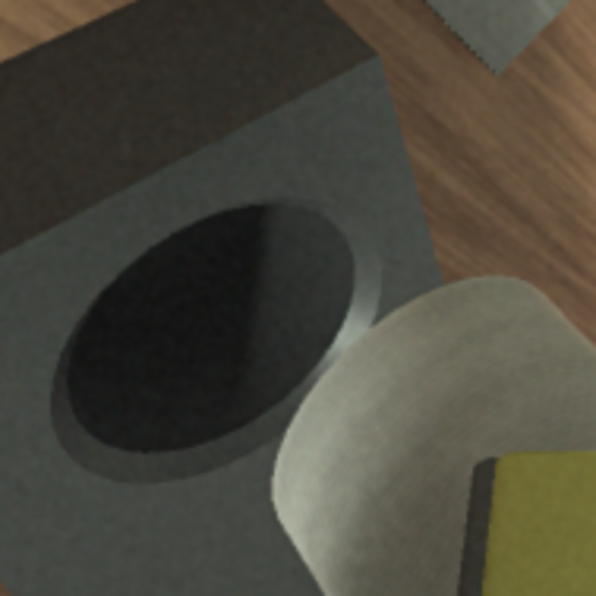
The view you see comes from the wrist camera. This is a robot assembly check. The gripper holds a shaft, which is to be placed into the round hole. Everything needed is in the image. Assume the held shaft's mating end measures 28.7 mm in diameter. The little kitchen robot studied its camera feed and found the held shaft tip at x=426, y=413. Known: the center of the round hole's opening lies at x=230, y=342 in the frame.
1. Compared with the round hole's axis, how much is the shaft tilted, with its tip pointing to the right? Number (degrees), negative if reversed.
0
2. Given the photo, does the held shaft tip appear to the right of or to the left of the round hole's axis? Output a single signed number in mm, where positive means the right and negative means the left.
+10
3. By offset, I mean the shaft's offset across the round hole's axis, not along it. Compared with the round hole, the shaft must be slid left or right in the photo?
Left
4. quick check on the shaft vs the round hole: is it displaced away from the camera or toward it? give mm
toward the camera, 2 mm
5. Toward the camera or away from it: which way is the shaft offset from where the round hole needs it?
Toward
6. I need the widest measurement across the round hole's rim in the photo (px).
327
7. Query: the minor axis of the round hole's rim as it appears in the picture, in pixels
200
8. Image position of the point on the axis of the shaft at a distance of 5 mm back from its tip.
x=456, y=451
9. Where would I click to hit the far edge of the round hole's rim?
x=287, y=414
